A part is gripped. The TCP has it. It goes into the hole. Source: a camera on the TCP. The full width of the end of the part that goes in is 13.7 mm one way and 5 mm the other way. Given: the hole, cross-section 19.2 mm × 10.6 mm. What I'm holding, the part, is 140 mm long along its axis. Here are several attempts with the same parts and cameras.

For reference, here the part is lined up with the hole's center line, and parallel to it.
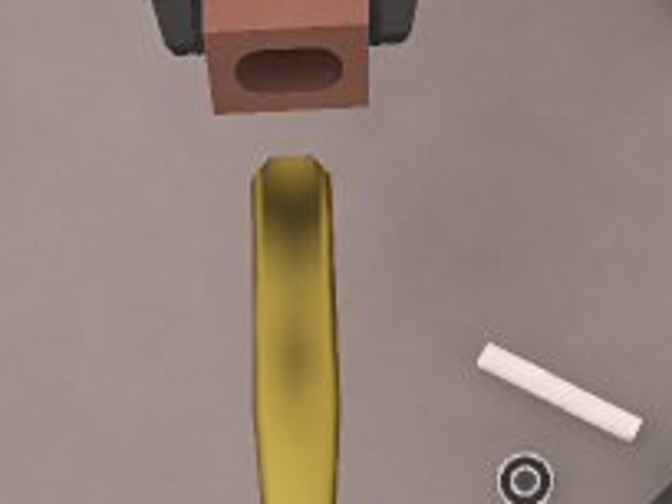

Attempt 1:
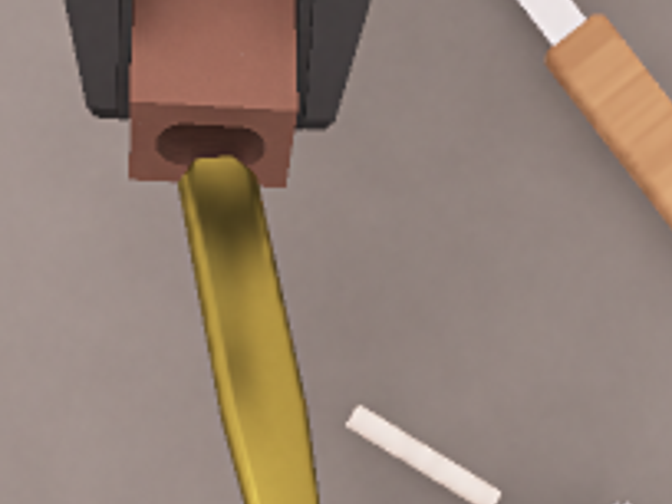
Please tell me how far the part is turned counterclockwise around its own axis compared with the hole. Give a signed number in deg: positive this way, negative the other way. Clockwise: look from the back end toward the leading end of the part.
0
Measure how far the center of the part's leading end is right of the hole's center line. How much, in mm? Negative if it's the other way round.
0.6
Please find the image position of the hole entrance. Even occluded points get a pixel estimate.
[210, 146]

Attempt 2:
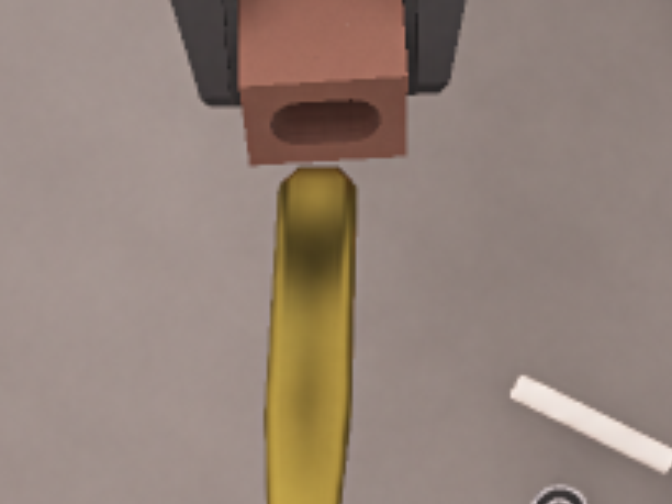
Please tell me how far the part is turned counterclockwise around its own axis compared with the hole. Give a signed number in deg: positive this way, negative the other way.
-1
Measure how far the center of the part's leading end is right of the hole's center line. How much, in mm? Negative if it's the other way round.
-1.5
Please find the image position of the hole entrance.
[325, 122]

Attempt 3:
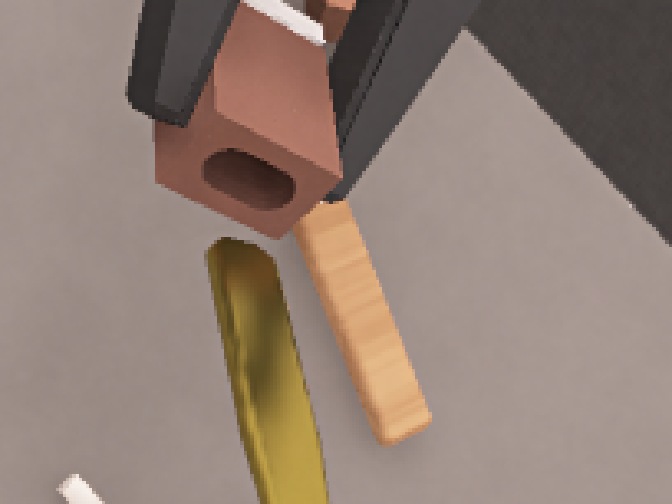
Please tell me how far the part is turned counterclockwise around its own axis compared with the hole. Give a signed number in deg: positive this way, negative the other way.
13
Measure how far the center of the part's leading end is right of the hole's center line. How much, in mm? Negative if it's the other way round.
-3.1
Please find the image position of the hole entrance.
[249, 180]

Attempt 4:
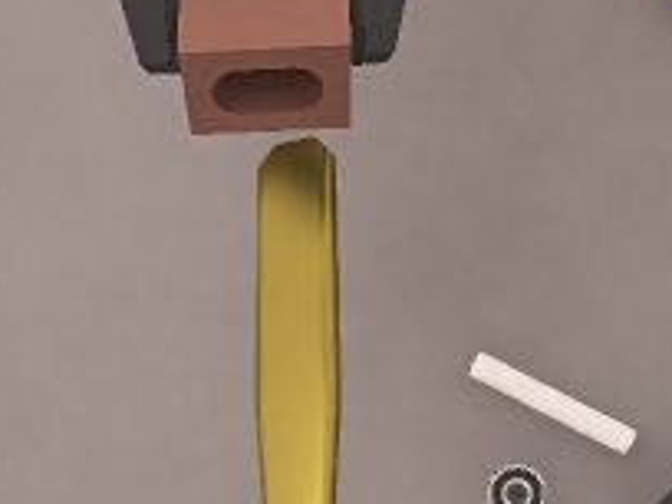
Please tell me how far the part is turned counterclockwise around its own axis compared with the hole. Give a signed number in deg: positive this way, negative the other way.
17
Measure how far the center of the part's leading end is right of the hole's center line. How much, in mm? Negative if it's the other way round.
4.7
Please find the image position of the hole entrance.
[267, 91]

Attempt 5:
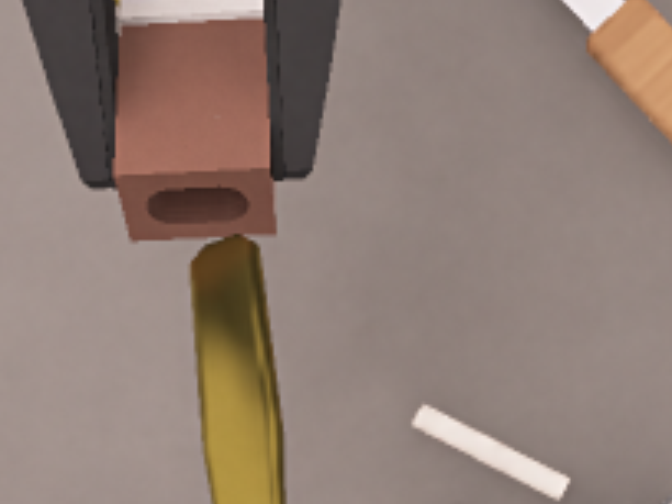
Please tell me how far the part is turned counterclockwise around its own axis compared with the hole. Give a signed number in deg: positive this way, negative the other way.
17
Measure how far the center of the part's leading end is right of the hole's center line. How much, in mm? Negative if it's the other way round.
4.8
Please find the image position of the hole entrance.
[197, 206]

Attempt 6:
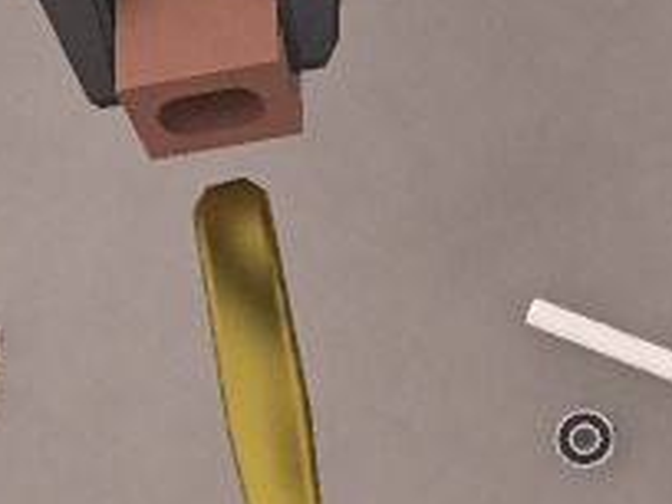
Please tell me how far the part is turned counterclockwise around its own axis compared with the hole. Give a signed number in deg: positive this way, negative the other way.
-1
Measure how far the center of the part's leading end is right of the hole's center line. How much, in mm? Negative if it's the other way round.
2.5
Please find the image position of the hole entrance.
[211, 112]

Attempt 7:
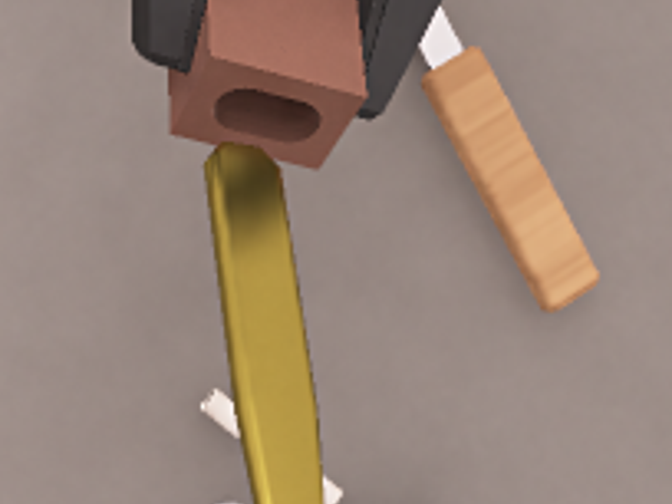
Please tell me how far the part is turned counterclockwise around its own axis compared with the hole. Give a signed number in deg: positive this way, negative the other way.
1
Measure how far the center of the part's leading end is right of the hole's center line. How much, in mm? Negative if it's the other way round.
-5.0
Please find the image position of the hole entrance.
[267, 116]
